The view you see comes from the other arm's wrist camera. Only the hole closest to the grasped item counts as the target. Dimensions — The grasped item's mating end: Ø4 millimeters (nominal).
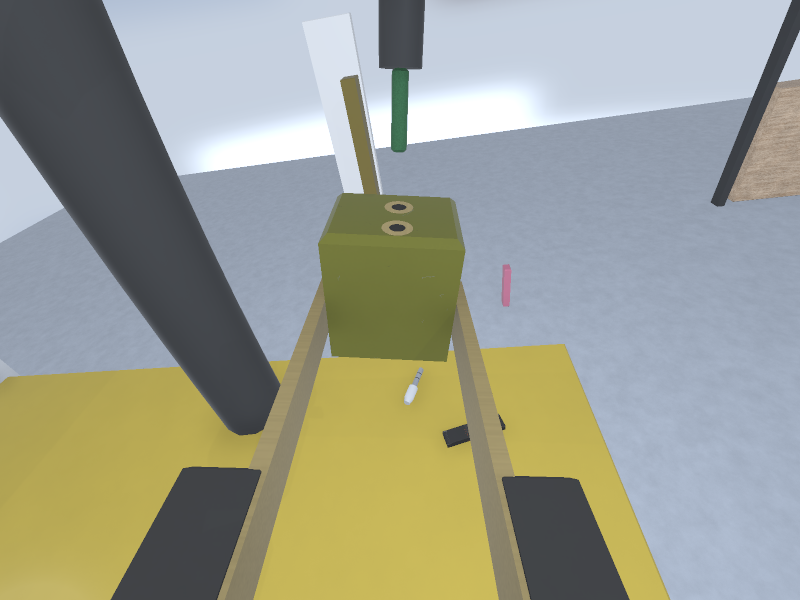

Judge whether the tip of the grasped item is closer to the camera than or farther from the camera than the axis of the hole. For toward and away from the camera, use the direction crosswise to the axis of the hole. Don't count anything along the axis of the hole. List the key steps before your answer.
Tip at (398, 151), hole at (397, 227)
Gap along the axis ≈ 19.4 mm
Pushed straight in, it lands at (396, 221)
Its miss has a component of 6.4 px farther from the camera
Scale that way ≈ 1.62 px/mm
Offset = 6.4 / 1.62 = 4.0 mm
Final answer: Farther
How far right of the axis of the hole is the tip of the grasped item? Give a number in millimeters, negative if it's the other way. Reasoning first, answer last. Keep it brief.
Tip at (398, 151), hole at (397, 227)
Gap along the axis ≈ 19.4 mm
Pushed straight in, it lands at (396, 221)
Its miss has a component of 0.9 px left
Scale that way ≈ 3.52 px/mm
Offset = 0.9 / 3.52 = 0.3 mm
Final answer: -0.3
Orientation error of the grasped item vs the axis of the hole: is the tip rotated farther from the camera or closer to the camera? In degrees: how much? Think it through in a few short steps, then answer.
Tip at (398, 151)
20 mm back along its center line: (400, 57)
If it were straight, that would be at (401, 57)
The difference has a component of 1.5 px farther from the camera
At about 0.46 px/mm, that's 1.5 / 0.46 = 3.3 mm
Its back end leans asin(3.3 / 20) = 9° that way, so its tip points closer to the camera
Final answer: 9° closer
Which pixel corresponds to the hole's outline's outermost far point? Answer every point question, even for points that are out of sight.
(397, 224)
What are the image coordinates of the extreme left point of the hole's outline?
(389, 227)
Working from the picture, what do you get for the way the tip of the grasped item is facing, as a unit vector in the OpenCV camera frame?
[-0.02, 0.87, 0.49]
